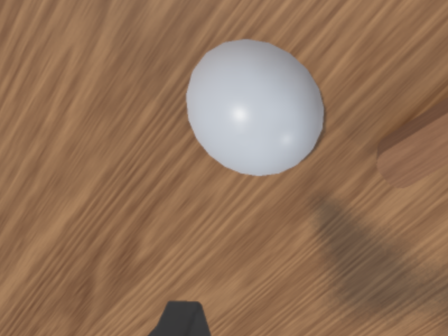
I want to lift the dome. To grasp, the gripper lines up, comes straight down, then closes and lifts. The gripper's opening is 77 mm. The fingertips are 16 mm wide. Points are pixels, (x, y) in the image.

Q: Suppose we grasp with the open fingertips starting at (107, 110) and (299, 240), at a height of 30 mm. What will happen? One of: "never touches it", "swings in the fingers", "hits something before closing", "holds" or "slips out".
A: never touches it
